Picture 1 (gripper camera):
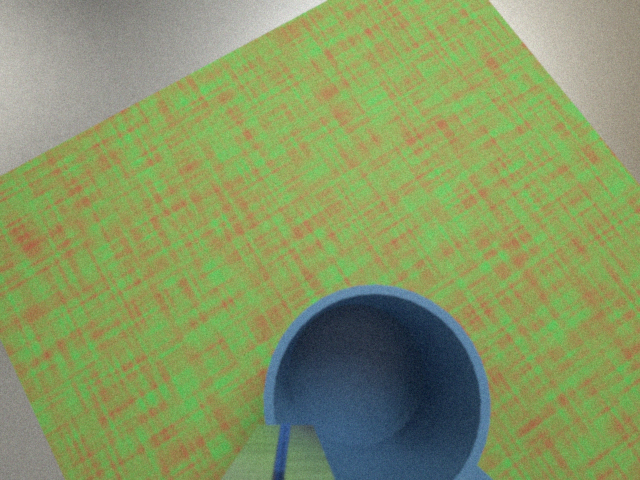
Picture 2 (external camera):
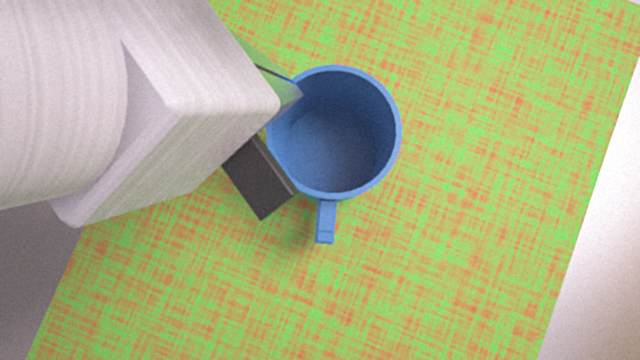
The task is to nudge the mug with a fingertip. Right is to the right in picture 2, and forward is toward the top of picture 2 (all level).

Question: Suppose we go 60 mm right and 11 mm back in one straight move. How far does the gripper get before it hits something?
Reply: All the way
